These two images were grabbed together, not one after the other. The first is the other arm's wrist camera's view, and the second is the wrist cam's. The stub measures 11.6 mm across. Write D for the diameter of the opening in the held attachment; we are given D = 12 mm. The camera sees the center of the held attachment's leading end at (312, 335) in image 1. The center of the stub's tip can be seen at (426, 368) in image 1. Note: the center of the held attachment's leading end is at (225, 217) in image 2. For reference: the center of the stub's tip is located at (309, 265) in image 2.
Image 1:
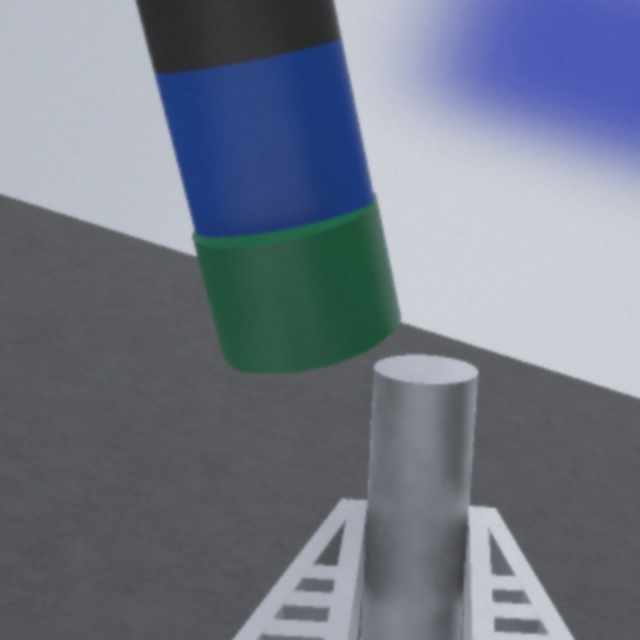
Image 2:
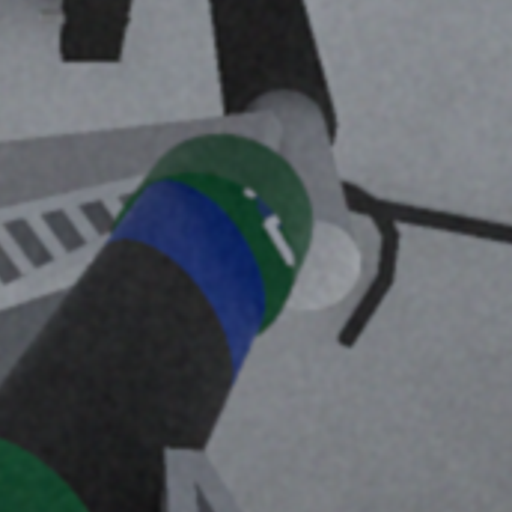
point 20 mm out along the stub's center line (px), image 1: (436, 191)
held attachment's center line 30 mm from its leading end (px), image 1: (249, 62)
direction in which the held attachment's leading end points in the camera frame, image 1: [0.18, 0.94, 0.30]
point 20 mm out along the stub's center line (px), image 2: (328, 359)
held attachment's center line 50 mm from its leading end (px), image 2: (107, 420)
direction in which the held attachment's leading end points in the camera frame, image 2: [0.26, -0.25, 0.93]
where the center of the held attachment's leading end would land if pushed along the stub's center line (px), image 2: (223, 200)
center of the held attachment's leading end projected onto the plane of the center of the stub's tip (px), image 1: (311, 372)
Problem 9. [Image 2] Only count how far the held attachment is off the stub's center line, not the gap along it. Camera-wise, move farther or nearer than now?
Farther
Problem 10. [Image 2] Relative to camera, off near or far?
Near
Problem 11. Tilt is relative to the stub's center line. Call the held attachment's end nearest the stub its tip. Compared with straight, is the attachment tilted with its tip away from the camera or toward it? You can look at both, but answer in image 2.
It's tilted with its tip away from the camera.
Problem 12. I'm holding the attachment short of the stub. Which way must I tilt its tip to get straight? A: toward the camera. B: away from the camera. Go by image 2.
A
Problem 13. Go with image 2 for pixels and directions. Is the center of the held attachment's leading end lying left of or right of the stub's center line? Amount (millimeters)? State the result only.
left, 8.4 mm
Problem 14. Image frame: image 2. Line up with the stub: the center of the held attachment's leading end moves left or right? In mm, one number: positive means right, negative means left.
8.4
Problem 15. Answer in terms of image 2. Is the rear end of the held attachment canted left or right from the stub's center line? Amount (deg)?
left, 13 deg
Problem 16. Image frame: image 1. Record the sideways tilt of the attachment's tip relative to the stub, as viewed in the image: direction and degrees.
Right, 14°
